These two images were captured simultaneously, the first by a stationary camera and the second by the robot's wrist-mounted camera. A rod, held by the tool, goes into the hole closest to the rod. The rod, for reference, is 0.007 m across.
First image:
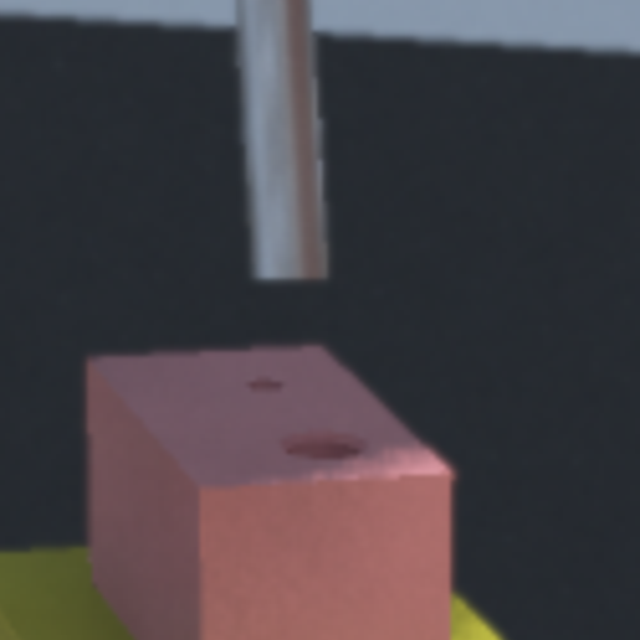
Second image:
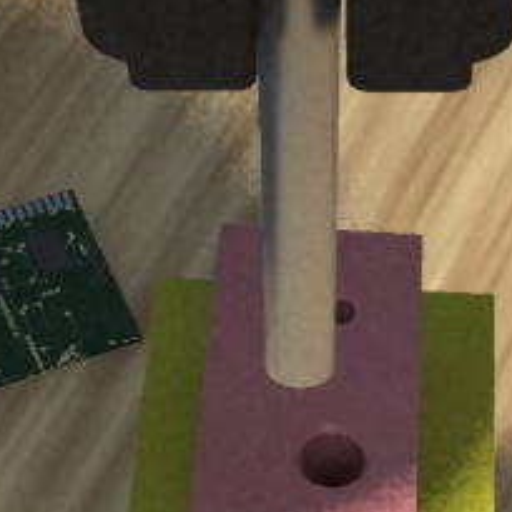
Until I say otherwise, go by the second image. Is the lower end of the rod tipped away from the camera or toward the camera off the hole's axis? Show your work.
Lower end at (299, 365)
30 mm back along its center line: (299, 91)
If it were straight, that would be at (292, 147)
The difference has a component of 64.4 px away from the camera
At about 8.7 px/mm, that's 64.4 / 8.7 = 7.4 mm
Its back end leans asin(7.4 / 30) = 14° that way, so its lower end points toward the camera
Answer: toward
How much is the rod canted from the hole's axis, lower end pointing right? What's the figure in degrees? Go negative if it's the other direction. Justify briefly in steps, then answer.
Lower end at (299, 365)
30 mm back along its center line: (299, 91)
If it were straight, that would be at (292, 147)
The difference has a component of 7.3 px right
At about 11.83 px/mm, that's 7.3 / 11.83 = 0.6 mm
Its back end leans asin(0.6 / 30) = 1° that way, so its lower end points left
Answer: -1
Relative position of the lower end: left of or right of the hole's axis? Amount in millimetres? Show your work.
Lower end at (299, 365), hole at (332, 455)
Gap along the axis ≈ 16.4 mm
Pushed straight in, it lands at (302, 455)
Its miss has a component of 29.4 px left
Scale that way ≈ 9.07 px/mm
Offset = 29.4 / 9.07 = 3.2 mm
Answer: left, 3.2 mm
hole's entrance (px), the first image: (323, 445)
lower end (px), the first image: (290, 278)
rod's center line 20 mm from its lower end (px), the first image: (276, 58)
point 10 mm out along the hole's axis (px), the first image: (323, 342)
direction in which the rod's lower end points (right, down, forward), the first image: [0.03, 0.98, 0.21]
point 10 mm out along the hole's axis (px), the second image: (332, 403)
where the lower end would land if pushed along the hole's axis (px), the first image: (290, 447)
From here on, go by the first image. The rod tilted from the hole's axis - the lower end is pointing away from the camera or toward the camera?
toward
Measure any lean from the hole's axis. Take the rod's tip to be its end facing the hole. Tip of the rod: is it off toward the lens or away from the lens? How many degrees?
Toward the lens, 14°
